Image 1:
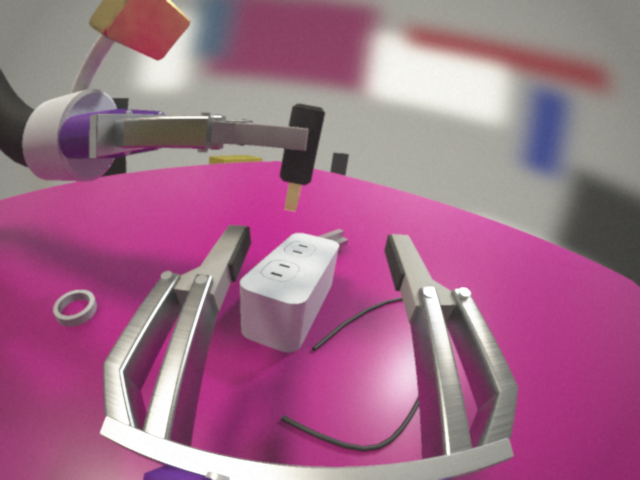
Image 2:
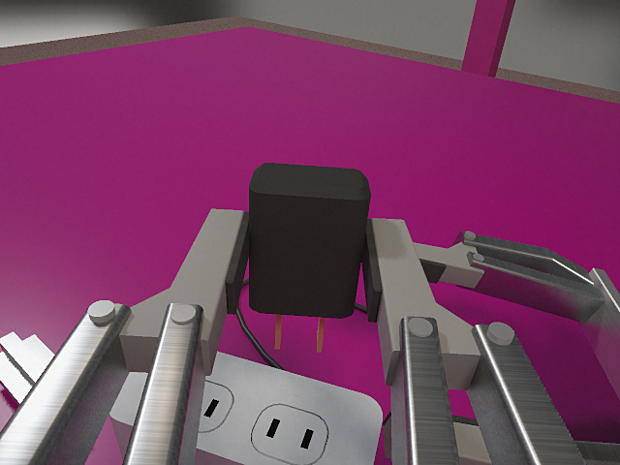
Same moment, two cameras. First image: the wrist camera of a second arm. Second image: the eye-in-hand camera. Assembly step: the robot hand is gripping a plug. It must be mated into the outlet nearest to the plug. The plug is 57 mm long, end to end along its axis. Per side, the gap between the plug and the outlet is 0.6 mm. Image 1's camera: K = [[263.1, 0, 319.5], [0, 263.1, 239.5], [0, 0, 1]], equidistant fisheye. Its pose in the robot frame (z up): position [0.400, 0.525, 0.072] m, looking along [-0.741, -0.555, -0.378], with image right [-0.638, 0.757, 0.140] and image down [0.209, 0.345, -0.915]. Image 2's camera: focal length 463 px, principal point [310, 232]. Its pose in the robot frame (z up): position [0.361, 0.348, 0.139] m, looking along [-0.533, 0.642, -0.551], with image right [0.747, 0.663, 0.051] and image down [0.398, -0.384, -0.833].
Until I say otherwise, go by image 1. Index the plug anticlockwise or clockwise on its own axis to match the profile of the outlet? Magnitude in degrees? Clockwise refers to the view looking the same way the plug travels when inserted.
clockwise, 16°
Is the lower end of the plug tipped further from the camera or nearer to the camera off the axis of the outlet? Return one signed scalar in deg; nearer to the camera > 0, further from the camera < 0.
-1
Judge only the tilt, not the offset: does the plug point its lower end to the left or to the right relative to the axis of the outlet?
left
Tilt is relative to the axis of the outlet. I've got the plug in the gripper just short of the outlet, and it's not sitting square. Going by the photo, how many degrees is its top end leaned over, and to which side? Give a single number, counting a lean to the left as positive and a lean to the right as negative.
-3°
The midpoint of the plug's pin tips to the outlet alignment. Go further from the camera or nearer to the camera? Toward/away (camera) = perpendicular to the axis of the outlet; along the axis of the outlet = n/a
further
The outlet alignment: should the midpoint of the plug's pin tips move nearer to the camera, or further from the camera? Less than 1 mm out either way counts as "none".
further
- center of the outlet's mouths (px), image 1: [280, 269]
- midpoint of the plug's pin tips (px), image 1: [291, 207]
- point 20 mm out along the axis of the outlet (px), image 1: [283, 241]
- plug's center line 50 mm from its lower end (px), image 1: [308, 119]
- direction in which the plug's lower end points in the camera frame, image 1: [-0.20, 0.90, 0.39]
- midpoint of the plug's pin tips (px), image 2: [298, 344]
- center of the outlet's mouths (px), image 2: [290, 433]
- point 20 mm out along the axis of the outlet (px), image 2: [291, 397]
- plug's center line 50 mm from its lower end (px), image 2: [309, 198]
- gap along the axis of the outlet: 42.2 mm
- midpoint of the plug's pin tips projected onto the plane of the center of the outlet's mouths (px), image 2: [294, 426]
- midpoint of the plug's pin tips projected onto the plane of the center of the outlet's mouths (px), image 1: [284, 271]
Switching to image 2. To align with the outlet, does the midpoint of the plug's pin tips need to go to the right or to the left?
left
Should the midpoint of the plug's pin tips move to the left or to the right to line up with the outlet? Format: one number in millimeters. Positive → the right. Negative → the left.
-1.3
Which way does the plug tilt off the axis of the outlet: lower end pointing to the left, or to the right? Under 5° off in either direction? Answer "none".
none
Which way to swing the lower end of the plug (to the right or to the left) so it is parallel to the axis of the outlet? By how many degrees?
right, 1°
